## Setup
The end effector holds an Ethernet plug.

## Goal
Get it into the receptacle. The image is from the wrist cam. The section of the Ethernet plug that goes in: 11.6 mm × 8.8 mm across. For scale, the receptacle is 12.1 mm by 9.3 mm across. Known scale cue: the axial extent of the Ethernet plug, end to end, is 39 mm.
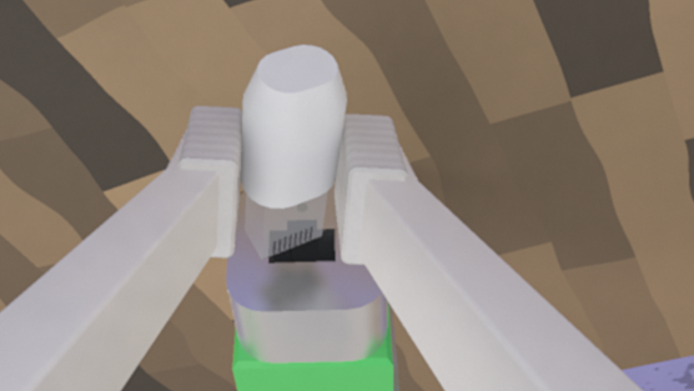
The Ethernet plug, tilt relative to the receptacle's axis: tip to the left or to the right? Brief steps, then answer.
Tip at [283, 233]
30 mm back along its center line: [293, 111]
If it were straight, that would be at [266, 112]
The difference has a component of 27.0 px to the right
At about 6.66 px/mm, that's 27.0 / 6.66 = 4.1 mm
Its tail end leans asin(4.1 / 30) = 8° that way, so its tip points to the left
Final answer: Left
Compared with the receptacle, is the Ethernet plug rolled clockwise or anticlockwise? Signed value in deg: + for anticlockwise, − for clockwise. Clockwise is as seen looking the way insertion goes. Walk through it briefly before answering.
Across its tip, its midline runs from [252, 245] to [312, 222]
Matched to the receptacle, that would run from [249, 232] to [316, 235]
So it's rolled about 28° anticlockwise
Final answer: 28
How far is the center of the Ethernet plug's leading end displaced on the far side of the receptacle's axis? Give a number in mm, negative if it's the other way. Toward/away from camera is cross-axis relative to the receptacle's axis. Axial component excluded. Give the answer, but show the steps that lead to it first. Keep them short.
Tip at [283, 233], receptacle at [301, 245]
Gap along the axis ≈ 8.3 mm
Pushed straight in, it lands at [286, 262]
Its miss has a component of 14.2 px nearer to the camera
Scale that way ≈ 4.66 px/mm
Offset = 14.2 / 4.66 = 3.0 mm
Final answer: -3.0
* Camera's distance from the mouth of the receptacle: 16.2 cm
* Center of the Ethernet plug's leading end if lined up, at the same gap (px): [298, 217]
